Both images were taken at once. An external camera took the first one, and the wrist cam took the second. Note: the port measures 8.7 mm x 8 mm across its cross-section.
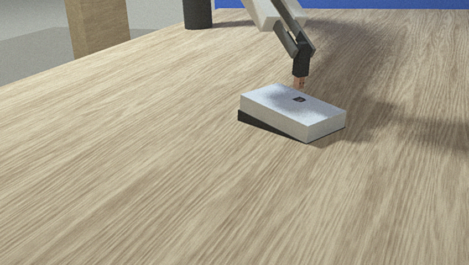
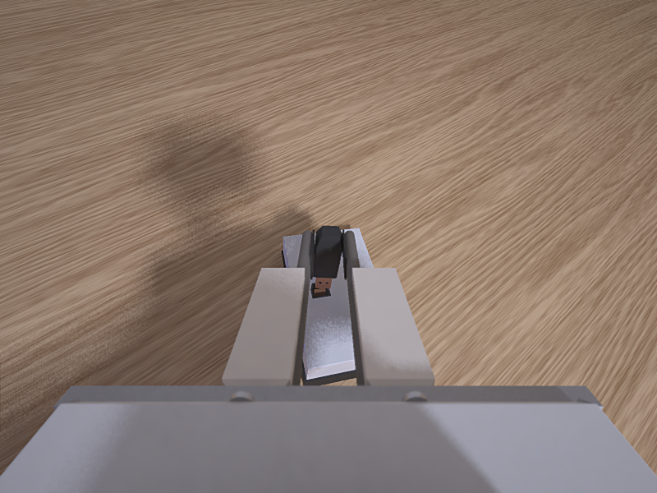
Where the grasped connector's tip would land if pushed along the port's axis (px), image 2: (321, 293)
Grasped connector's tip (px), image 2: (322, 282)
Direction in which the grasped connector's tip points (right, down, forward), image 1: [-0.03, 0.88, 0.47]
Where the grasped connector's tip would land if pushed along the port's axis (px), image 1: (297, 98)
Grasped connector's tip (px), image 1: (298, 87)
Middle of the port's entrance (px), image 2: (320, 289)
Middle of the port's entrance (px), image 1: (299, 99)
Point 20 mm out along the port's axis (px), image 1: (301, 79)

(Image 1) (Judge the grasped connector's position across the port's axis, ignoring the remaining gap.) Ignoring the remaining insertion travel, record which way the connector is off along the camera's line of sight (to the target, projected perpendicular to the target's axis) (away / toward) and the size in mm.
Away, 1.4 mm

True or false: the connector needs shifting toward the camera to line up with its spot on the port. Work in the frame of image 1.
True

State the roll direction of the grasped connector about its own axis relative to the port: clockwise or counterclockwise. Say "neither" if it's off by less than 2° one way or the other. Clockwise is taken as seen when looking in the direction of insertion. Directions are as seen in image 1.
Clockwise

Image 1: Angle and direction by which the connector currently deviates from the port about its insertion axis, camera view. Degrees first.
13° clockwise
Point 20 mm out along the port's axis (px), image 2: (322, 269)

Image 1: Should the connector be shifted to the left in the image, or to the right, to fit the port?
It should be shifted to the right.

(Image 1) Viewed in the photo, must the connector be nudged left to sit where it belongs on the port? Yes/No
No

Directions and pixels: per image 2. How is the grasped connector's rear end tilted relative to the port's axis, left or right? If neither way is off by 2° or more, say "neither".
neither
